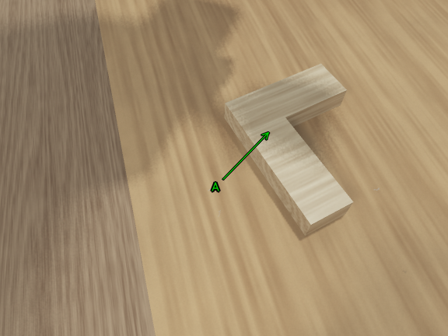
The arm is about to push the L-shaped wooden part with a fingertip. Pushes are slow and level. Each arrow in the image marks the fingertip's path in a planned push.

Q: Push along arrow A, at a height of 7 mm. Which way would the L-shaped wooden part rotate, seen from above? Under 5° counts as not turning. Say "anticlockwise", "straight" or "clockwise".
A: clockwise
